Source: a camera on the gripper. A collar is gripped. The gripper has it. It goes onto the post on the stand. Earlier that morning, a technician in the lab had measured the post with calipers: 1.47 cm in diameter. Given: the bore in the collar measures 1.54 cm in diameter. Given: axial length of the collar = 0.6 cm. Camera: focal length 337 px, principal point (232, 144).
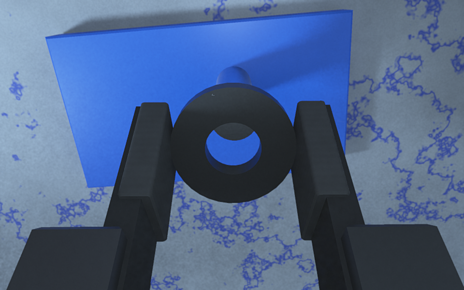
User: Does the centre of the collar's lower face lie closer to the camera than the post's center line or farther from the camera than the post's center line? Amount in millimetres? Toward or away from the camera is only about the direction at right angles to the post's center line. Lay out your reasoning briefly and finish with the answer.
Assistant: Leading end at (233, 141), post at (234, 118)
Gap along the axis ≈ 6.5 mm
Pushed straight on, it lands at (233, 133)
Its miss has a component of 15.3 px farther from the camera
Scale that way ≈ 3.1 px/mm
Offset = 15.3 / 3.1 = 4.9 mm
=> 4.9 mm farther
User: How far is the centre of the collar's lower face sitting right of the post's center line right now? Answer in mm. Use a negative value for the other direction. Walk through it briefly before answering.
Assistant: Leading end at (233, 141), post at (234, 118)
Gap along the axis ≈ 6.5 mm
Pushed straight on, it lands at (233, 133)
Its miss has a component of 1.6 px left
Scale that way ≈ 3.29 px/mm
Offset = 1.6 / 3.29 = 0.5 mm
=> -0.5
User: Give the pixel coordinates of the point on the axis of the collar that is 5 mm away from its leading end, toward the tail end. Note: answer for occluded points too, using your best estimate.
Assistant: (233, 148)
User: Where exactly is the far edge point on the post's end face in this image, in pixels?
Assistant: (234, 140)
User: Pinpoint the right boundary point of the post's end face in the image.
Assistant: (258, 117)
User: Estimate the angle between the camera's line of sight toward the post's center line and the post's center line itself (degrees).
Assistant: 18
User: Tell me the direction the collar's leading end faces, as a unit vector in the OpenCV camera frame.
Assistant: [0.00, -0.39, 0.92]
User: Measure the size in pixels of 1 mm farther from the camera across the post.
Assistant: 3.2
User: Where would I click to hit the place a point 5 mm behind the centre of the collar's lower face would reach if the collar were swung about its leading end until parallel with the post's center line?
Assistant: (233, 148)
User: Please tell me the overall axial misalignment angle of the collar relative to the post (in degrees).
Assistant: 0
